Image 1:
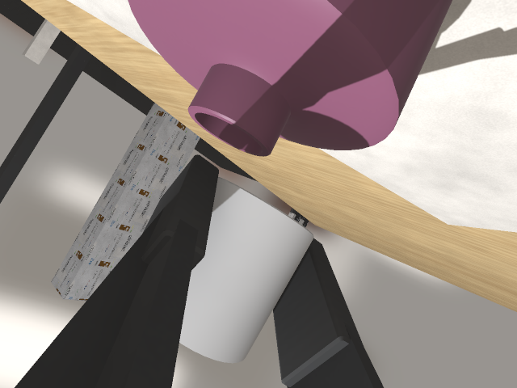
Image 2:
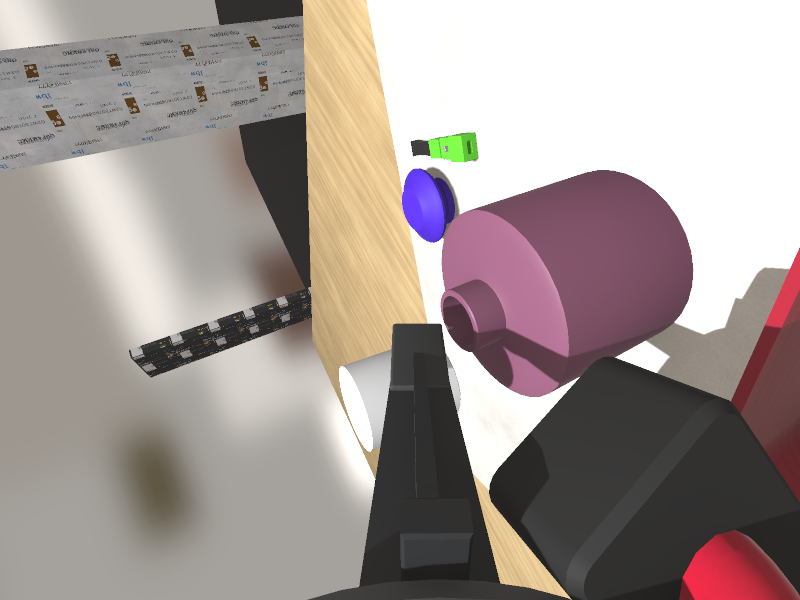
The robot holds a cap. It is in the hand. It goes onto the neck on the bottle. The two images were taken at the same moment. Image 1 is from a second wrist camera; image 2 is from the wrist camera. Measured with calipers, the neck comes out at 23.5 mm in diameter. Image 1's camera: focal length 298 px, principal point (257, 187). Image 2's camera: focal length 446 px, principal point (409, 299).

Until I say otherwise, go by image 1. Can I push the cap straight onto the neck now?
No. Swing the cap's rear end 4 degrees to the right, pivoting on its leading end. Move the cap 16.2 mm to the left. Then guide it straight on.
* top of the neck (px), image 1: (228, 134)
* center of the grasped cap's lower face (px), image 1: (263, 206)
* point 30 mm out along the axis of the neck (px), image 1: (171, 241)
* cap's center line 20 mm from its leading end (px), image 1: (221, 276)
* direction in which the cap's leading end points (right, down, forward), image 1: [0.52, -0.85, 0.12]
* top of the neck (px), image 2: (457, 321)
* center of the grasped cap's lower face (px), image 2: (438, 376)
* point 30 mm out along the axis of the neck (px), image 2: (381, 354)
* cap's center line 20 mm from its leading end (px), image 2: (387, 395)
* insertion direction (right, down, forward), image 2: [0.87, -0.34, 0.36]
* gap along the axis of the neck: 12.3 mm
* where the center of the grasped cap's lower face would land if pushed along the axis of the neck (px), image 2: (467, 362)
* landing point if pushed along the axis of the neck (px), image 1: (285, 163)

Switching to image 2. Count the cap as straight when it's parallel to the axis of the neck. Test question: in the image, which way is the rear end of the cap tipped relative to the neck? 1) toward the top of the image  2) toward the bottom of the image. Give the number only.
1

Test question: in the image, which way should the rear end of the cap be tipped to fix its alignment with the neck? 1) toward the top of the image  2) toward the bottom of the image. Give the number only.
2
